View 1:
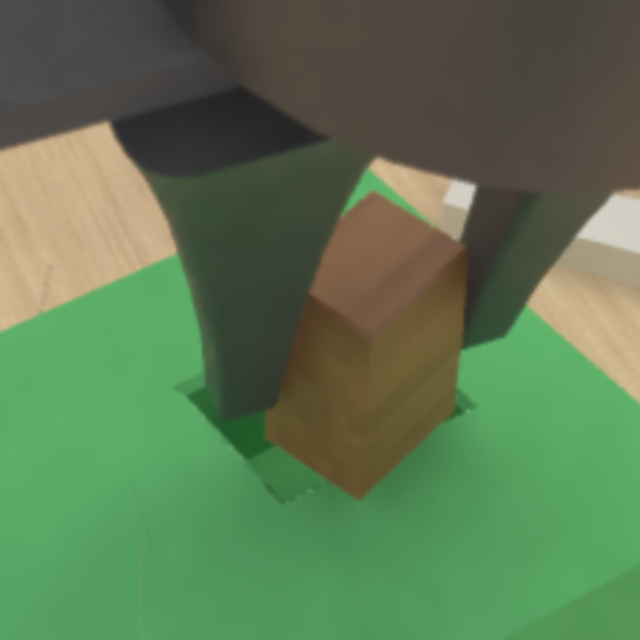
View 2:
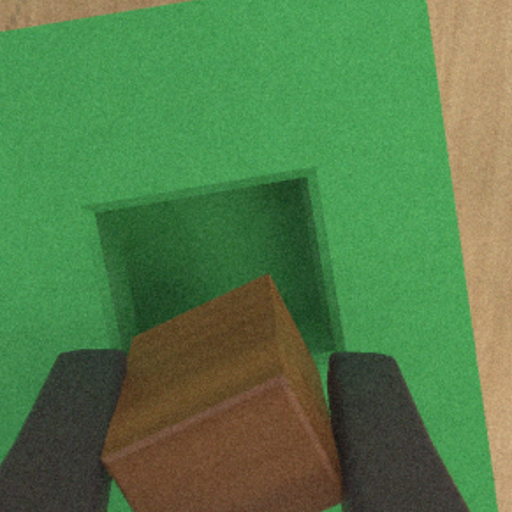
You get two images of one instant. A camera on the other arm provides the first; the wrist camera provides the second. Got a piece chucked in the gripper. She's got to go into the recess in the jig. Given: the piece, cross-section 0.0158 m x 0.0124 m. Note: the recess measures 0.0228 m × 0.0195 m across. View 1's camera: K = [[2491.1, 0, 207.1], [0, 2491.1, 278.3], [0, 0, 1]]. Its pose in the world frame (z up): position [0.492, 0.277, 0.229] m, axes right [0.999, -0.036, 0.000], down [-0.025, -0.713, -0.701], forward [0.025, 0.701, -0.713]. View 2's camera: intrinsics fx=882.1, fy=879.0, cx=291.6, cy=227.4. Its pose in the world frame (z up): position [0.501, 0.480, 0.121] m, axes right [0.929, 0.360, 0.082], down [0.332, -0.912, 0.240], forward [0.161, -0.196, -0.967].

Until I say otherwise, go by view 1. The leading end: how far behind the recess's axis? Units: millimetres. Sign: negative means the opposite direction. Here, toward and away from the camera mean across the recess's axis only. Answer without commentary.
-6.1
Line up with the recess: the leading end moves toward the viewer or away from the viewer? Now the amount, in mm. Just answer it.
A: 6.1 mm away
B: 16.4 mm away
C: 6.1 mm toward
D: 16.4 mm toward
A
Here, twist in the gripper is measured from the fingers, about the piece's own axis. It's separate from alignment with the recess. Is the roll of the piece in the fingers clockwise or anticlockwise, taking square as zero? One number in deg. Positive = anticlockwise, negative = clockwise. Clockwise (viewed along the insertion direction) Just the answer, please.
28
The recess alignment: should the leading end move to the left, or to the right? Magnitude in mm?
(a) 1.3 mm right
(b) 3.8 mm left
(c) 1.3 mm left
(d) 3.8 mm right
b
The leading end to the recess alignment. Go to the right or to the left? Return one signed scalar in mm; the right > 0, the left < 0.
-3.8
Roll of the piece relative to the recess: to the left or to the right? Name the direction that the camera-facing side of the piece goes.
right
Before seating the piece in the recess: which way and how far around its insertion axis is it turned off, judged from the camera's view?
counterclockwise 16°
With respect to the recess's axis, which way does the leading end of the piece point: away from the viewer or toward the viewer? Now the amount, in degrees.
away, 7 degrees
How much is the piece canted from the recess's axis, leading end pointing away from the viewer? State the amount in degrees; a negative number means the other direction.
7
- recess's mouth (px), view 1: (323, 396)
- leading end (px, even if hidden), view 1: (360, 427)
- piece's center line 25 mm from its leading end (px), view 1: (371, 263)
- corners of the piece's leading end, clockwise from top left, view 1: (271, 440), (361, 359), (447, 414), (358, 499)
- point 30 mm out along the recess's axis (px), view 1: (315, 175)
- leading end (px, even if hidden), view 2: (227, 352)
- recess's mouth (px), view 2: (217, 285)
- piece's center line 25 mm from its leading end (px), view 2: (227, 479)
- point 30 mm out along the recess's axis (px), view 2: (209, 367)
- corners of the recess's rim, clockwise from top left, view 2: (92, 214), (307, 177), (336, 353), (128, 390)
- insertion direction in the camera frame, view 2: [-0.07, -0.14, 0.99]
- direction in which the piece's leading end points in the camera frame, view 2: [-0.07, -0.27, 0.96]
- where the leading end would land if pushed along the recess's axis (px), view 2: (227, 349)
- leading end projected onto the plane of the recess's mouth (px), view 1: (360, 436)
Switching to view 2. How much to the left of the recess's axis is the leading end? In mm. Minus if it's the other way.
-1.0
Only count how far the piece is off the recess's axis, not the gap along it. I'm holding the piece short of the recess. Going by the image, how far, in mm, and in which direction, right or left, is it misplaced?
1.0 mm, right
